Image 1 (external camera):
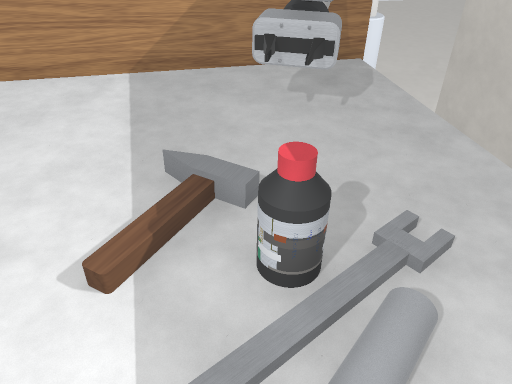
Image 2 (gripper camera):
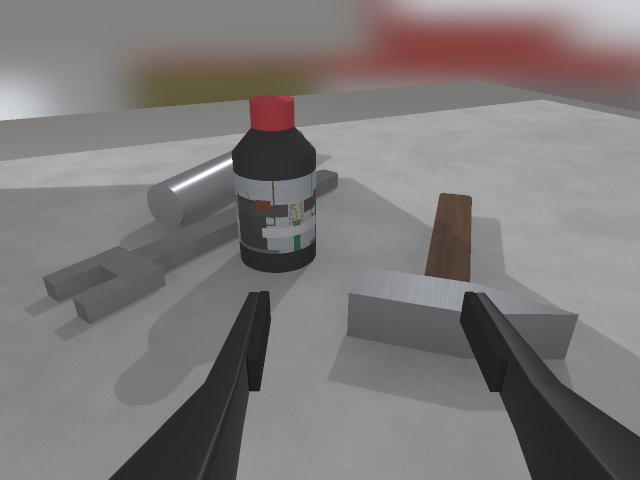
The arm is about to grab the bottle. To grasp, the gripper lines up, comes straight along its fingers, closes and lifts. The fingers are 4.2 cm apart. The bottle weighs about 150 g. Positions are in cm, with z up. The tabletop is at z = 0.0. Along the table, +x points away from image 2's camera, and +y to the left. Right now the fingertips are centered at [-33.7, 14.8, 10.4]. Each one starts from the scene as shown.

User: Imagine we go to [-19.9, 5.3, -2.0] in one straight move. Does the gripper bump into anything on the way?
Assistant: Yes.

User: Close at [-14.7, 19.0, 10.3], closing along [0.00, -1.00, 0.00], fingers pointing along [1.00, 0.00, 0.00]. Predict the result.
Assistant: The fingers miss it, and close on air.

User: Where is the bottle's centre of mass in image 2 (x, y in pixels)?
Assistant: [276, 194]
